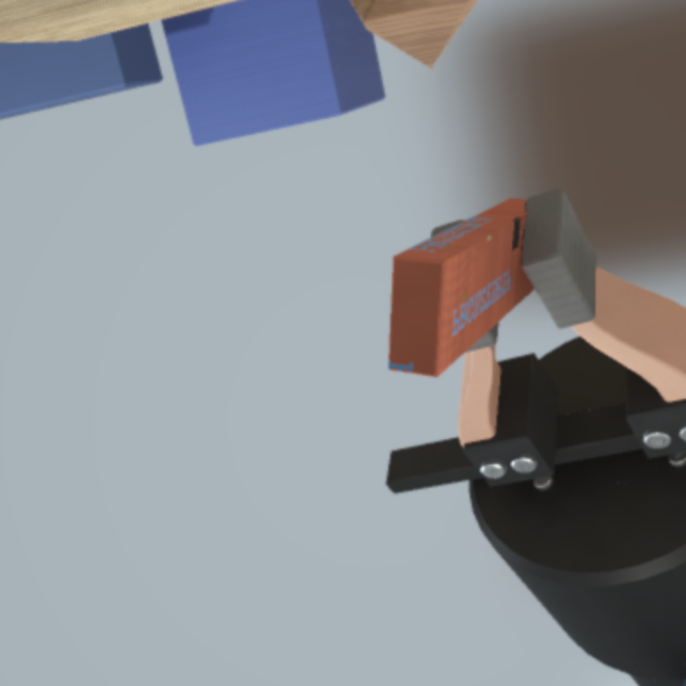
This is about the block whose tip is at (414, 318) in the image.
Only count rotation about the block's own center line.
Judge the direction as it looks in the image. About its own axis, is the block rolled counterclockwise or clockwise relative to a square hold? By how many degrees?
22.3° clockwise

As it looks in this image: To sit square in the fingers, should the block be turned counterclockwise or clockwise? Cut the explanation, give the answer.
Counterclockwise
